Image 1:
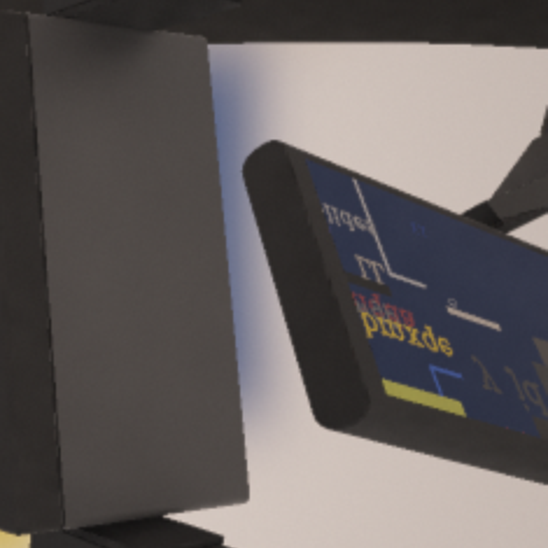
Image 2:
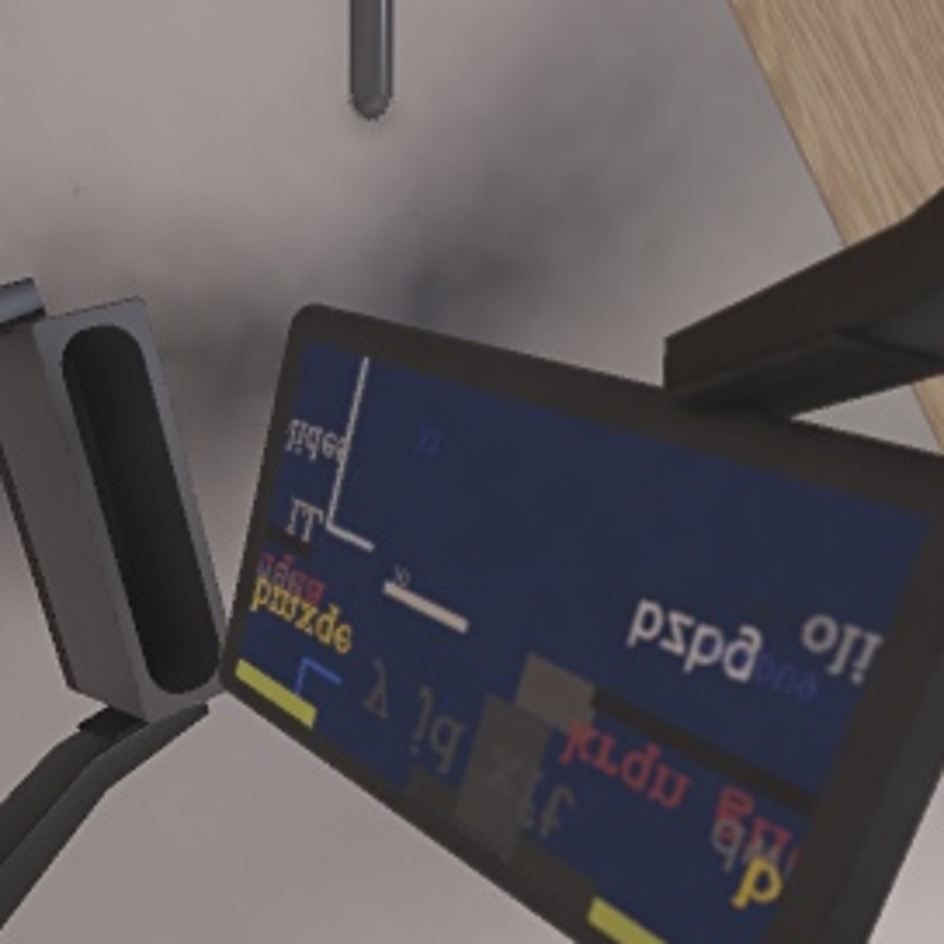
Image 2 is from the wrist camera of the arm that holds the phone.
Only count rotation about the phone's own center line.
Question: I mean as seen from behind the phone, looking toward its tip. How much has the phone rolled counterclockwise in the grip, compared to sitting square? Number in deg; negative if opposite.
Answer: 2
